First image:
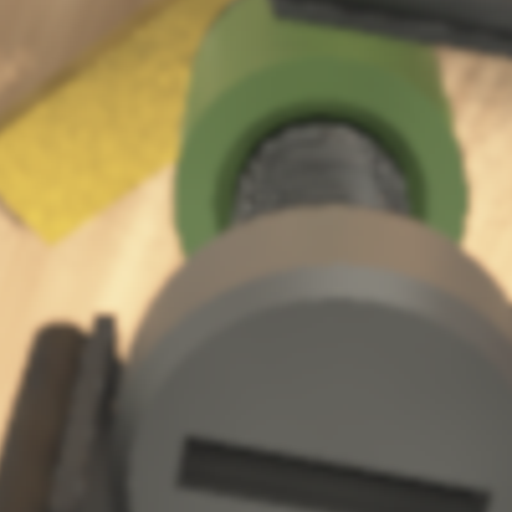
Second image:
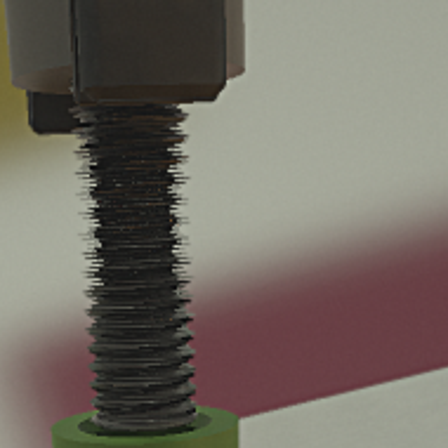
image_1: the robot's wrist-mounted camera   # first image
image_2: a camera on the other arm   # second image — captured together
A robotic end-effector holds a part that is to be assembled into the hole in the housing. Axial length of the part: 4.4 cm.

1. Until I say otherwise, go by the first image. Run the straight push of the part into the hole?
Yes. It's lined up and straight, so guide it straight in.
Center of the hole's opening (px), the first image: [320, 205]
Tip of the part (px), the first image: [320, 206]
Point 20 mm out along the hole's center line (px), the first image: [325, 312]
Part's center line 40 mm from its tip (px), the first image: [332, 456]
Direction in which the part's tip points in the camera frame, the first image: [-0.01, -0.46, 0.89]
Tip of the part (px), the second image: [144, 421]
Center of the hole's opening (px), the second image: [144, 422]
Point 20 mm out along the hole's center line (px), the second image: [135, 230]
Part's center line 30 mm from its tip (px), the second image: [130, 121]
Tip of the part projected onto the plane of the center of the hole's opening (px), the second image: [144, 422]
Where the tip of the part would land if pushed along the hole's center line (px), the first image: [320, 205]
